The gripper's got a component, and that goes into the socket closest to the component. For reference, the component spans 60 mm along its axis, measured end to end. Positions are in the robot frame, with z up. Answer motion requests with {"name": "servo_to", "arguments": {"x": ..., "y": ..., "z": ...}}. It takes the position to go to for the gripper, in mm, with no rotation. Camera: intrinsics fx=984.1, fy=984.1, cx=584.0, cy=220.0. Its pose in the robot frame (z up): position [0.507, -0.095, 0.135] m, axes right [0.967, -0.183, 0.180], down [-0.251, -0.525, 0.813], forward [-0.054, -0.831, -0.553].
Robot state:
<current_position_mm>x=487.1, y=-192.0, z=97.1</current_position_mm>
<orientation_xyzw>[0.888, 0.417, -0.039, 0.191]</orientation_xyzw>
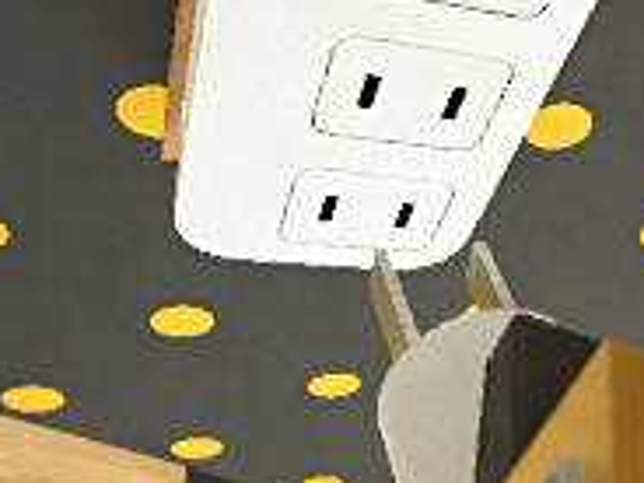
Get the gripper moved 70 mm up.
{"name": "servo_to", "arguments": {"x": 487.1, "y": -192.0, "z": 167.1}}
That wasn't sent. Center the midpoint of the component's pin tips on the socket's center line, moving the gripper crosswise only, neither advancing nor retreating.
{"name": "servo_to", "arguments": {"x": 487.0, "y": -194.5, "z": 97.1}}
